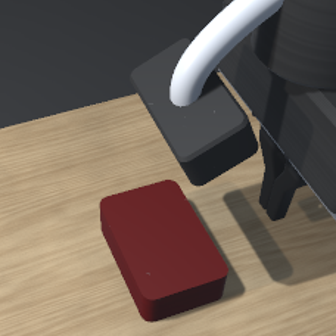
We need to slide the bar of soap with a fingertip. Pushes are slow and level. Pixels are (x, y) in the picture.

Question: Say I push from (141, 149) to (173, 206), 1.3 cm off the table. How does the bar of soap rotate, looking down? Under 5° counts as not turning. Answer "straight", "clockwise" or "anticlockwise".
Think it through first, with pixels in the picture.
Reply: In the picture, it goes mostly down.
The center of mass is at (160, 247).
The push's line passes right of the center of mass.
Pushing down, right of the center of mass, turns it clockwise.
Answer: clockwise
